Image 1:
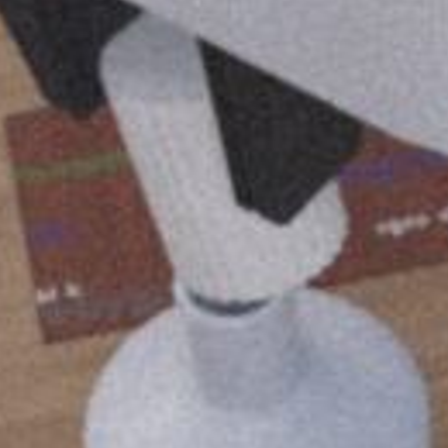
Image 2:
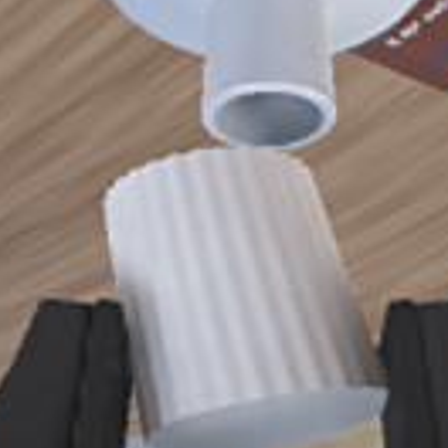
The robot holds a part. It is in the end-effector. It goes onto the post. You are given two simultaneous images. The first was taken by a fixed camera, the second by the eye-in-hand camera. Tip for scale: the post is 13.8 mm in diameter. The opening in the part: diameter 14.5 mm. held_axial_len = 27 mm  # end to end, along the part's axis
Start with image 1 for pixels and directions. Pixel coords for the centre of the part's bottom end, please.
[259, 240]
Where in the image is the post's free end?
[233, 280]
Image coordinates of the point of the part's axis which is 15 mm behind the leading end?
[223, 134]
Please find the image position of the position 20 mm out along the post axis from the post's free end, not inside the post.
[212, 159]
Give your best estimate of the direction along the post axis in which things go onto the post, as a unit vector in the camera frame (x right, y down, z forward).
[0.03, 0.58, 0.82]
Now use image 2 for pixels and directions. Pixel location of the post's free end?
[268, 120]
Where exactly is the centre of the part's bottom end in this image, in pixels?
[209, 197]
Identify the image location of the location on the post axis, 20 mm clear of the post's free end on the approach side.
[271, 274]
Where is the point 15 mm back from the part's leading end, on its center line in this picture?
[241, 320]
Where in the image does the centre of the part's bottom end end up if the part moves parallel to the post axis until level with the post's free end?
[212, 117]
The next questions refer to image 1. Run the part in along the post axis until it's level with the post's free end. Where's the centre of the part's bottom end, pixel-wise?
[269, 303]
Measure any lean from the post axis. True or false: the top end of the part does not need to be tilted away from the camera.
True
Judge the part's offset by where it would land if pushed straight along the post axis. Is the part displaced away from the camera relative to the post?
No
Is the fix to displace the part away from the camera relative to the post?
Yes
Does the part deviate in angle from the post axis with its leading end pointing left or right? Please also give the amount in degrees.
7.8° right
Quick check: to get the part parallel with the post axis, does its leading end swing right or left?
Left
